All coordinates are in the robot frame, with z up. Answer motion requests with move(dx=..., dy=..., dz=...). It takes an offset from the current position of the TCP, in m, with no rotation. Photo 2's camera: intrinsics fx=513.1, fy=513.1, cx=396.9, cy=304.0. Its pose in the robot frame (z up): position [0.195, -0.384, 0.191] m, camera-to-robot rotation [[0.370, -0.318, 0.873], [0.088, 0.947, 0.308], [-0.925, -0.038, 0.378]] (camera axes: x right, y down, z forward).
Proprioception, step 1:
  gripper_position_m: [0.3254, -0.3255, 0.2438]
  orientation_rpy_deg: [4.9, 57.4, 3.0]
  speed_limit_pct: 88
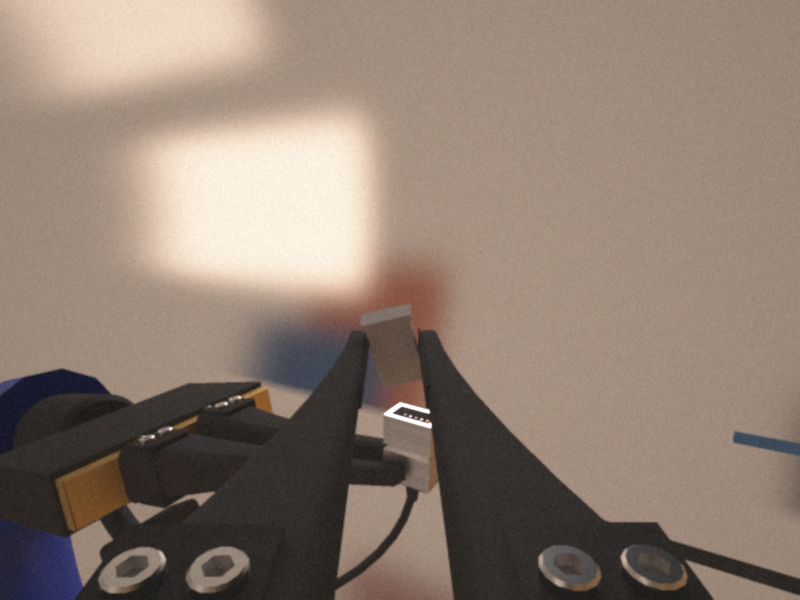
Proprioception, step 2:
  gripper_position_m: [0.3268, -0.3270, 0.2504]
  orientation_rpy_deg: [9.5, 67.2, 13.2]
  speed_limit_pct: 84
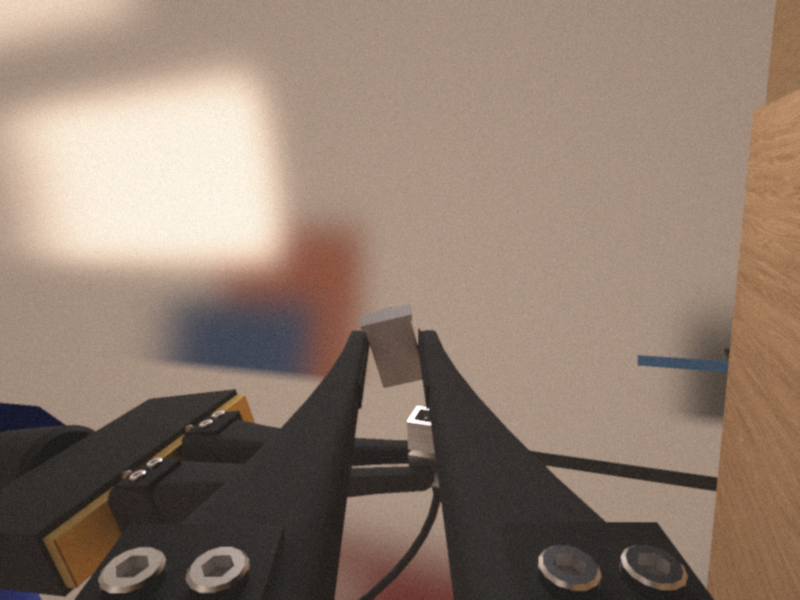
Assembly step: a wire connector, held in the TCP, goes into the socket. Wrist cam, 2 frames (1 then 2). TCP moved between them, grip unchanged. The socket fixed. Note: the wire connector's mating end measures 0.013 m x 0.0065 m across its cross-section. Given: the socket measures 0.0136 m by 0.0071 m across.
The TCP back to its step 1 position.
move(dx=-0.0014, dy=0.0015, dz=-0.0066)
